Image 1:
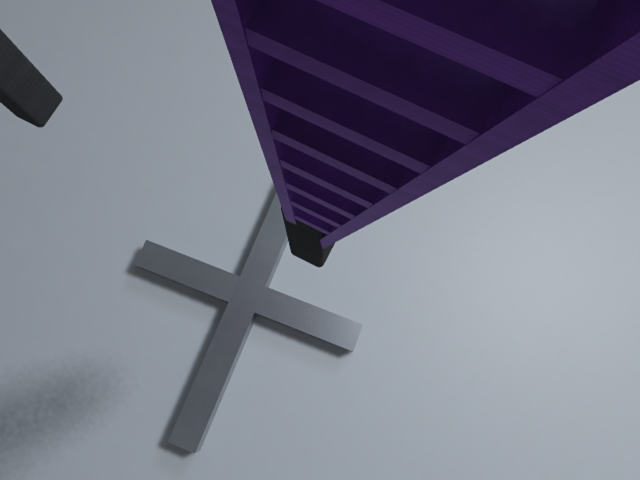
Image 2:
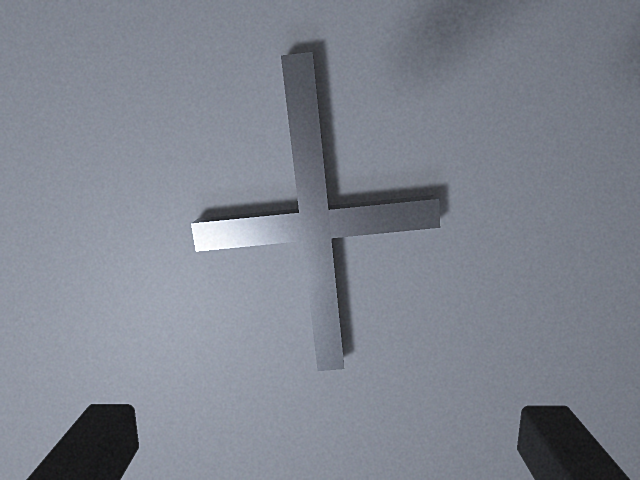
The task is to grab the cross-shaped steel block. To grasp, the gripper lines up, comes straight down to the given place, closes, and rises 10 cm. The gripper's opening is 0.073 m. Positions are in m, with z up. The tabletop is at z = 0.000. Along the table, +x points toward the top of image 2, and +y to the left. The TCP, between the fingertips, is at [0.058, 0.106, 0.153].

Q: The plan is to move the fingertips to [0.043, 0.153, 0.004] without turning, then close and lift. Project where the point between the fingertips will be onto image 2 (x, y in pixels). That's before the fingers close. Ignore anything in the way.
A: [234, 267]

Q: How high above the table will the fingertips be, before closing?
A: 0.004 m

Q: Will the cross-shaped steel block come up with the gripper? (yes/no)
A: no

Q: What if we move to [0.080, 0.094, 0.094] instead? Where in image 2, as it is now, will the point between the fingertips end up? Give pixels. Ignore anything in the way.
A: [365, 240]

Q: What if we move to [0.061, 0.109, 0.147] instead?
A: [309, 399]

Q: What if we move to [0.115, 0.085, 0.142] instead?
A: [440, 118]

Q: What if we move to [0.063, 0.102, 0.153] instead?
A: [347, 402]

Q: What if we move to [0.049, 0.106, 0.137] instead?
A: [326, 418]

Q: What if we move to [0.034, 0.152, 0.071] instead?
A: [203, 341]
